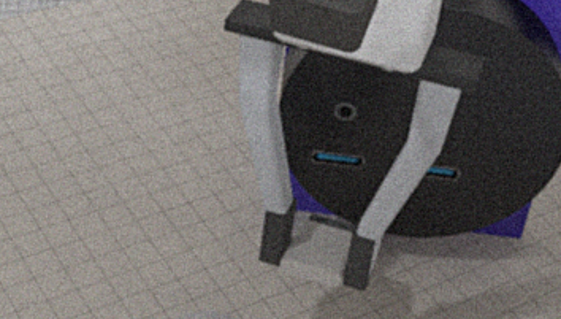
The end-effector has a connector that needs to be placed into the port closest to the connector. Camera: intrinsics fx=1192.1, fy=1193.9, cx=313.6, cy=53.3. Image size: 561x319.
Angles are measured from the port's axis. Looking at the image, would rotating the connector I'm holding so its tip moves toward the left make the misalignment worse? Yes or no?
No
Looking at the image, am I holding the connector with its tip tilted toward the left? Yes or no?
No
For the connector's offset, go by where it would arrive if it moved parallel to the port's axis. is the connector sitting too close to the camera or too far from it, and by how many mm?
too far from the camera, 8.7 mm
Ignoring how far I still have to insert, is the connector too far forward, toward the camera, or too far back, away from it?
It's too far back.
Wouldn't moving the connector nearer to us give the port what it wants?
Yes
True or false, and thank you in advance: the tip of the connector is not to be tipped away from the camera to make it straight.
True
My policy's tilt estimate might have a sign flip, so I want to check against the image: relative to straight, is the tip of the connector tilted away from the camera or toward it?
The tip is tilted away from the camera.
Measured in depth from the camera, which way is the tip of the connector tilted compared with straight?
Away from the camera
